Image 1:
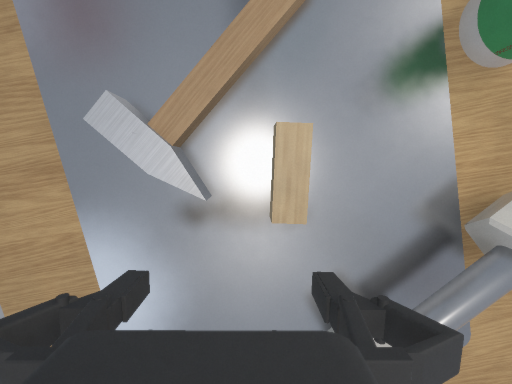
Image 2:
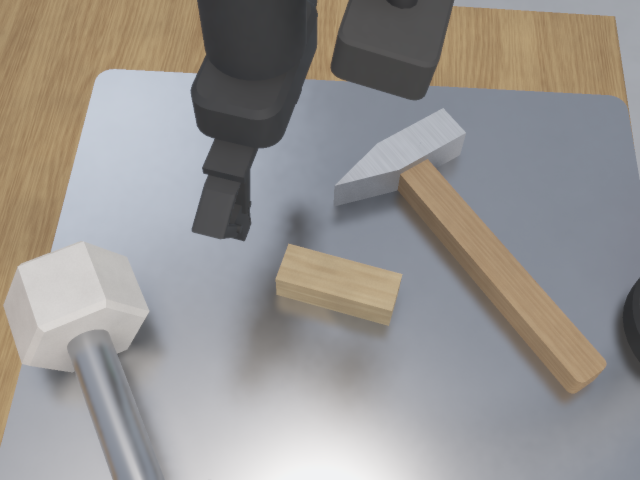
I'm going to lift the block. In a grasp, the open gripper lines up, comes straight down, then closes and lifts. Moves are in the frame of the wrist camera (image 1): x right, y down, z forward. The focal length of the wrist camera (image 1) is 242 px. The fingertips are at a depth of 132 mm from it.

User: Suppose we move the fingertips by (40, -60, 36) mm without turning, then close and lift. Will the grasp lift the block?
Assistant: No
